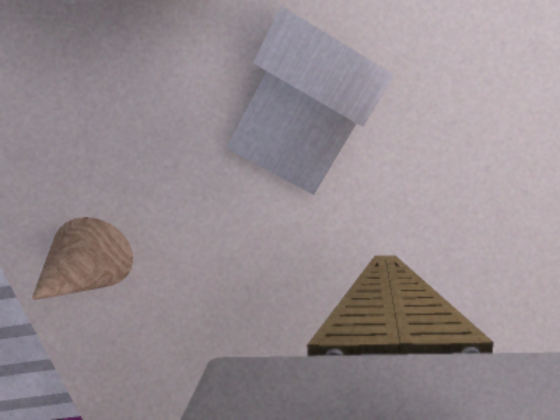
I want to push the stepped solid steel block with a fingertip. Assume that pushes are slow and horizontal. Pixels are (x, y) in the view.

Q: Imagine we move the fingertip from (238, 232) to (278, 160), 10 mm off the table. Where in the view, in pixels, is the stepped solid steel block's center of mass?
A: (316, 89)

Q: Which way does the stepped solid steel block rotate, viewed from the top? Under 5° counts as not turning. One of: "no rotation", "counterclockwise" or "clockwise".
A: no rotation
